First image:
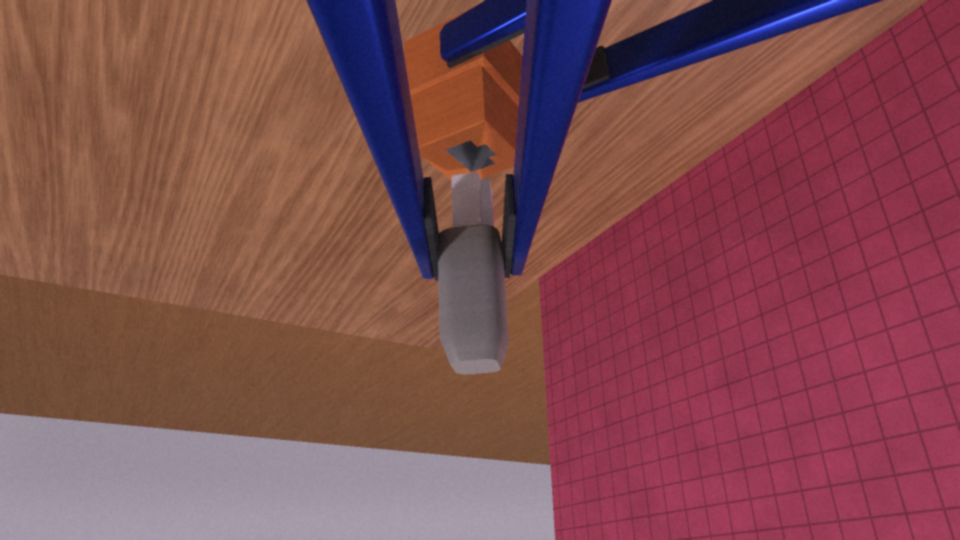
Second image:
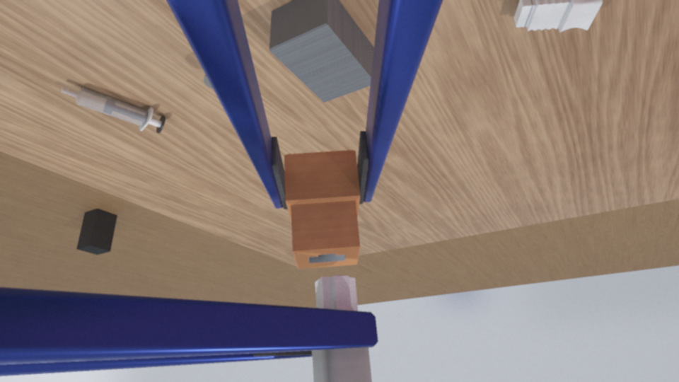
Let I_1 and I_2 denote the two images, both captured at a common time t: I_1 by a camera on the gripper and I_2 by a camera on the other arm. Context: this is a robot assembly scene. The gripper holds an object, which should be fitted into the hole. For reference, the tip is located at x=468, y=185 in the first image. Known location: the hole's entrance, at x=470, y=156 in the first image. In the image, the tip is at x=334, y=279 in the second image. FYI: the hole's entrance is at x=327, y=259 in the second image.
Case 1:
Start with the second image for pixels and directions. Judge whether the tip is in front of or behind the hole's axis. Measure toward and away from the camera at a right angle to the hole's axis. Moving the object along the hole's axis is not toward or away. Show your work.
The second image: tip at x=334, y=279, hole at x=327, y=259
The first image: tip at x=468, y=185, hole at x=470, y=156
Let g be the gap along the axis, d the offset away from the second image's camera, and s the offset to the right in the second image
s ≈ 2.1 mm
In the second image it looks 6.8 mm out along the axis: 0.96 g + 0.27 d = 6.8
In the first image it looks -0.8 mm across the axis (right is positive): -0.86 d + 0.51 s = -0.8
Solving: g = 6.5 mm, d = 2.2 mm
Answer: behind
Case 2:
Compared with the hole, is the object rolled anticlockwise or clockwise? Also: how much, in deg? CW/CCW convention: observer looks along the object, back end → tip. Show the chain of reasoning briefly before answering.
Across its tip, its midline runs from x=318, y=278 to x=350, y=279
Matched to the hole, that would run from x=317, y=280 to x=352, y=277
So it's rolled about 23° clockwise
Answer: 23° clockwise
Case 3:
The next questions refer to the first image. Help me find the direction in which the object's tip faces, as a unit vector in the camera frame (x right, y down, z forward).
[-0.04, -0.91, 0.41]
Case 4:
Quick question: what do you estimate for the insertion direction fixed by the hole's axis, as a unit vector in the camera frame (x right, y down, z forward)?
[-0.04, -0.91, 0.41]
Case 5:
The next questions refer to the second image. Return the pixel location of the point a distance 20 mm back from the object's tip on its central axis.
x=339, y=342
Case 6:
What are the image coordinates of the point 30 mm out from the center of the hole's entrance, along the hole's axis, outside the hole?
x=333, y=354
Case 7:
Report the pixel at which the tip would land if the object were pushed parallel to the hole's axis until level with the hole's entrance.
x=333, y=260
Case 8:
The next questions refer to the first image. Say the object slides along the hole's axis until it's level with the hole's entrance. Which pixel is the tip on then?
x=467, y=163
